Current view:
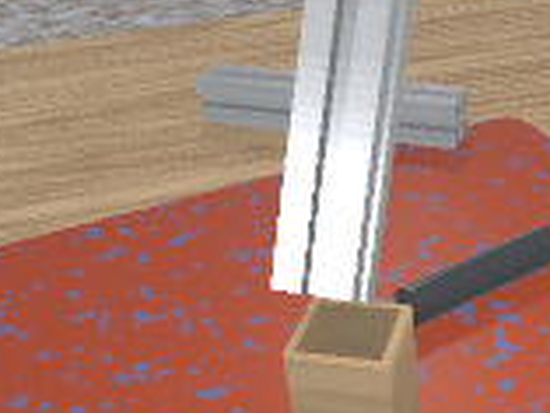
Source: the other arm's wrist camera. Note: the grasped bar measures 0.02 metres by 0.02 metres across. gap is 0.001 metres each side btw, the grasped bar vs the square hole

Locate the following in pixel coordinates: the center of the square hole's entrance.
(349, 329)
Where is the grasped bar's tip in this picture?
(323, 296)
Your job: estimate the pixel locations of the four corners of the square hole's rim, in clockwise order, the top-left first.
(319, 301), (401, 309), (380, 360), (293, 351)
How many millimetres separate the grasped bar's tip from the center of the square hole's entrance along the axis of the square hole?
8.0 mm
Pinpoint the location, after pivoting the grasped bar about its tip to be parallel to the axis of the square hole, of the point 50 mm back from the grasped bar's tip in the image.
(297, 93)
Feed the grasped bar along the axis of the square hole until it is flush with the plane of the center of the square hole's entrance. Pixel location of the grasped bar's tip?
(327, 322)
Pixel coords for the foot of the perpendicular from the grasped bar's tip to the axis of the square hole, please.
(346, 302)
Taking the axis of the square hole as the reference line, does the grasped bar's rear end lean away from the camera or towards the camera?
Away
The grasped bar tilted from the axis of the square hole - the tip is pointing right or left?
Left
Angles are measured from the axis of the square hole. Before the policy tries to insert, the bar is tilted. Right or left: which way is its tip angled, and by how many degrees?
Left, 14 degrees
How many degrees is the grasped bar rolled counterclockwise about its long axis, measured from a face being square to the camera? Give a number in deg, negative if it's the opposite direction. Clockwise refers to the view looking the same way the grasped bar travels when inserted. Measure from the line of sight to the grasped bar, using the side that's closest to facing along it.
-18
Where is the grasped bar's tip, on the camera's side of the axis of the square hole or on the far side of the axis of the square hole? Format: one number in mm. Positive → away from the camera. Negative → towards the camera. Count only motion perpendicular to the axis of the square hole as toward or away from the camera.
4.0
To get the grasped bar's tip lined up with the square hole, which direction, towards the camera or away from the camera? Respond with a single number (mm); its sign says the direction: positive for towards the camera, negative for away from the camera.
4.0
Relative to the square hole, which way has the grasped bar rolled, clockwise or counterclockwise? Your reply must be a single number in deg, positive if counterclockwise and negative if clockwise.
-2
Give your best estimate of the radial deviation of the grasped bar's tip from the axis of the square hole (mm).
6.6 mm
